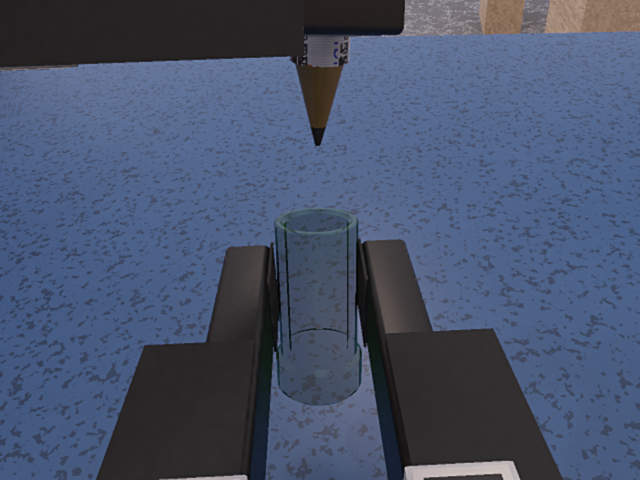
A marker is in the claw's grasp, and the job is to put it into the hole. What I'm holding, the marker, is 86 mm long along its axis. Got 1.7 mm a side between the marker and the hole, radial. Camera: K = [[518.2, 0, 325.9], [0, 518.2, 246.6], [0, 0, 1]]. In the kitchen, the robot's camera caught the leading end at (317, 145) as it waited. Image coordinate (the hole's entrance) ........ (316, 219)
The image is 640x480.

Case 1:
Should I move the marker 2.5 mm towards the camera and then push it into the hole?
No. Swing the marker's back end 2 degrees left and 11 degrees away from the camera, pivoting on its leading end. Then make that move, and guide it straight in.
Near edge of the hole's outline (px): (316, 230)
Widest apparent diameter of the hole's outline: 64 px
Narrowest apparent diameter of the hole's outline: 21 px
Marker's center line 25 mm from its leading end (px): (319, 48)
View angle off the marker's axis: 69 degrees
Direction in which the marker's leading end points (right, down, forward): [-0.03, 0.85, 0.53]
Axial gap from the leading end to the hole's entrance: 20.4 mm
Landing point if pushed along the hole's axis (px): (319, 216)
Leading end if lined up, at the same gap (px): (314, 147)
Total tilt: 11 degrees
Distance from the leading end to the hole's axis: 2.7 mm
